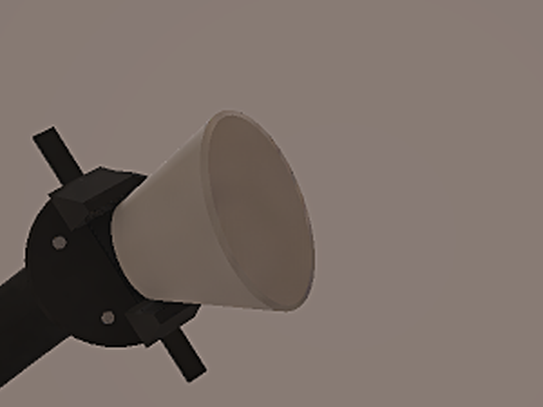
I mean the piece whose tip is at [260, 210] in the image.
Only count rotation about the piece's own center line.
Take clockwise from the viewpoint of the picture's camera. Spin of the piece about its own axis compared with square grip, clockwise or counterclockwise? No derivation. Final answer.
clockwise
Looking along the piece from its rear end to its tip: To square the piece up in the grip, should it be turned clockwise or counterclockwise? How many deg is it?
11 deg clockwise
